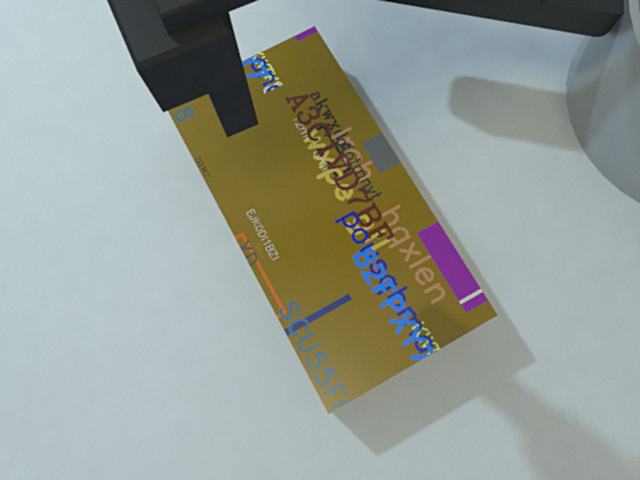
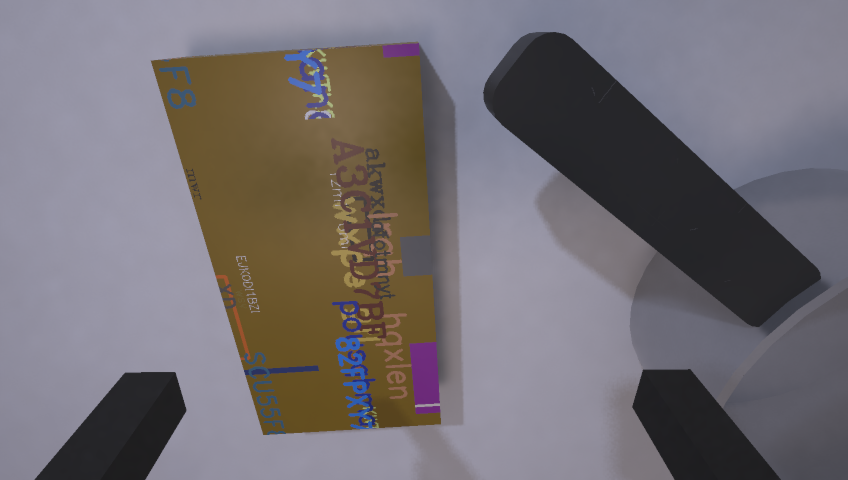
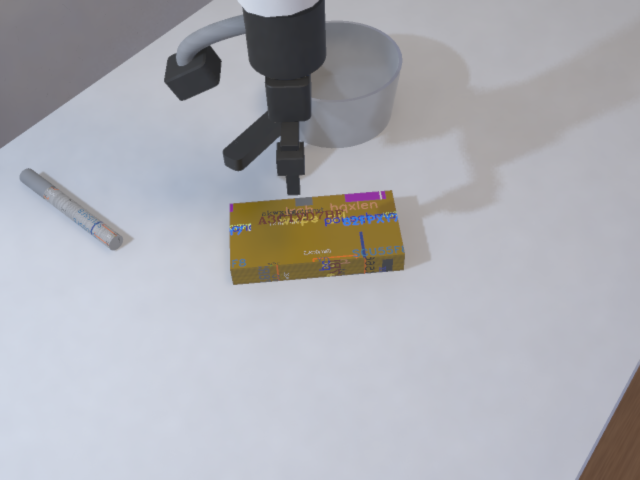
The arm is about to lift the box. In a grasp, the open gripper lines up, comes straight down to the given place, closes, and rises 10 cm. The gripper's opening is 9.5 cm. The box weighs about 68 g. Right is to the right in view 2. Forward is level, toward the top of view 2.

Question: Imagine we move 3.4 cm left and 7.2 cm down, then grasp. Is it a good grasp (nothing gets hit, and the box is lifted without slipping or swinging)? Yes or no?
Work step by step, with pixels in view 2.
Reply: Open fingertips: (183, 239) and (450, 239)
Their height above the table: 1.9 cm
Way in: clear.
The fingers overlap it by 0.4 cm from their tips.
Width at the pads: 7.8 cm
Once gripped, the pads press on it about 5° from head-on.
Weight: about 68 g
Center of mass: (330, 264), 1.4 cm horizontally from the middle of where it's gripped
The pads can hold that.
Answer: Yes

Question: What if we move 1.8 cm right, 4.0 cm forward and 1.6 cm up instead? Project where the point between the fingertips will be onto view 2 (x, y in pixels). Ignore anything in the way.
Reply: (537, 247)

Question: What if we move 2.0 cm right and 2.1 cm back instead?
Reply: (497, 452)
